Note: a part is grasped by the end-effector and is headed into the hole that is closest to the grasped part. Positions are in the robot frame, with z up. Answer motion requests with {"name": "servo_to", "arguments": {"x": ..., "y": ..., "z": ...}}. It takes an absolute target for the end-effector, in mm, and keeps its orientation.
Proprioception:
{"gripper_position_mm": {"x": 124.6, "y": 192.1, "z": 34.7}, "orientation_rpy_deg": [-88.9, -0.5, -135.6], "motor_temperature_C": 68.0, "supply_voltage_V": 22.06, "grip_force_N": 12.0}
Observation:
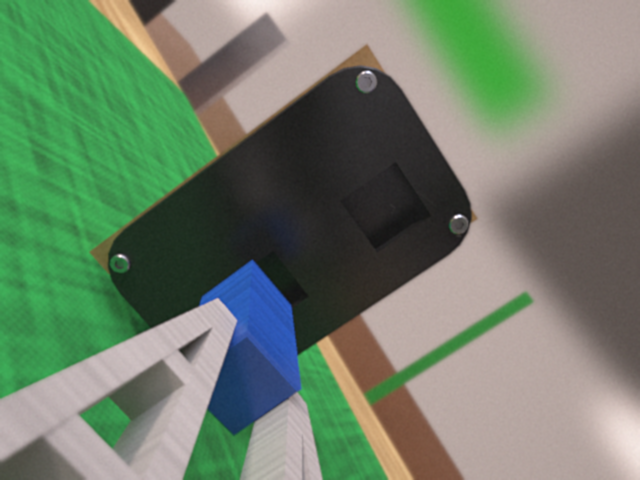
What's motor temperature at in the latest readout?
68.0 C

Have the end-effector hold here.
{"name": "servo_to", "arguments": {"x": 124.6, "y": 192.1, "z": 34.7}}
